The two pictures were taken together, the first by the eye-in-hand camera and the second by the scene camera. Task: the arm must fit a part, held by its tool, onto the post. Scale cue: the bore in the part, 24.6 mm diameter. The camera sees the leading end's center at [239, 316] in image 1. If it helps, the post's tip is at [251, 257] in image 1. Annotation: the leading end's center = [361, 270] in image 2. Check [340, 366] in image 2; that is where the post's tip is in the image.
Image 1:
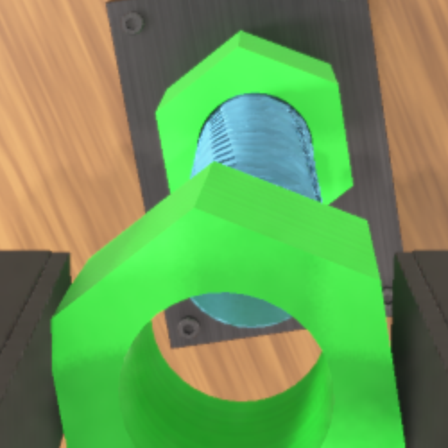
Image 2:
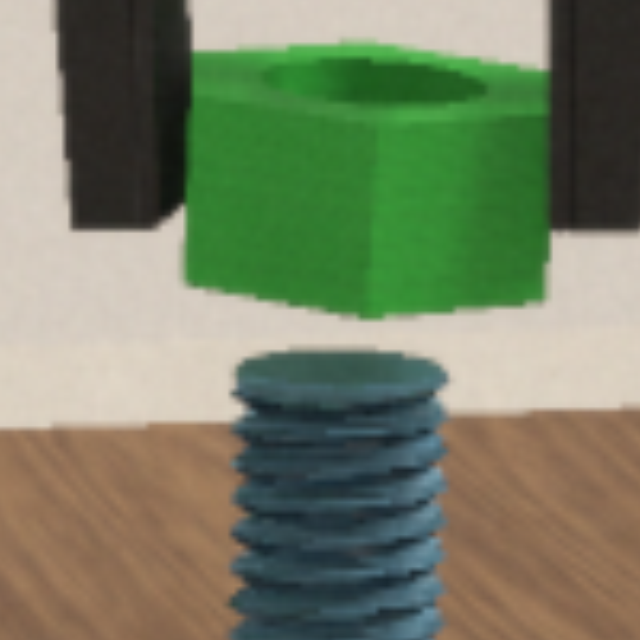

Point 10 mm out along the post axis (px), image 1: [250, 289]
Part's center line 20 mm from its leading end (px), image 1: [225, 394]
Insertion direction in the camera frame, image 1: [0.00, -0.16, 0.99]
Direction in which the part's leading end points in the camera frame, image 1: [0.05, -0.10, 0.99]
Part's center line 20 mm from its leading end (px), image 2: [373, 85]
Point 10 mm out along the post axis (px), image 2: [342, 274]
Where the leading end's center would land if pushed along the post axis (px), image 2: [359, 360]
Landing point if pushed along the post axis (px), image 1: [241, 283]
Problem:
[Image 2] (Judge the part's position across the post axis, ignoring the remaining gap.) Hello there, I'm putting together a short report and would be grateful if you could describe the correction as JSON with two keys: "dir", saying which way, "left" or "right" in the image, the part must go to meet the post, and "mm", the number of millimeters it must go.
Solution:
{"dir": "left", "mm": 2}
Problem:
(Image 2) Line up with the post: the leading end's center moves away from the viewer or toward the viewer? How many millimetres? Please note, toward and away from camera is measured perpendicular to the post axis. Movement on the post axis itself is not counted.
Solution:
Toward, 4 mm
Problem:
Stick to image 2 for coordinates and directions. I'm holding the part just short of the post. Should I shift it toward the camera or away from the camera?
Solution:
I should shift it toward the camera.
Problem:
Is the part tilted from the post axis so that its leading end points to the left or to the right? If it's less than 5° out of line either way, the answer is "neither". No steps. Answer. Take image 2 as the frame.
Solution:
neither
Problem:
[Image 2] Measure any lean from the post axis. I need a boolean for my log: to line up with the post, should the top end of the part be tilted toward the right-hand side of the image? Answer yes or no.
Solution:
no
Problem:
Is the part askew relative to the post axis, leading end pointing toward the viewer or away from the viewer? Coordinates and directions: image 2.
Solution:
Away
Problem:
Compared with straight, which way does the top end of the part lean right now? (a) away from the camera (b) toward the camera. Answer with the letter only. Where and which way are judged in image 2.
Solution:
b
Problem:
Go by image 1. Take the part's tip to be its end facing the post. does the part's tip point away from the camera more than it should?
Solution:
yes
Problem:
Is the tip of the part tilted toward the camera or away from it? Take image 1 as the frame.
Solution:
away
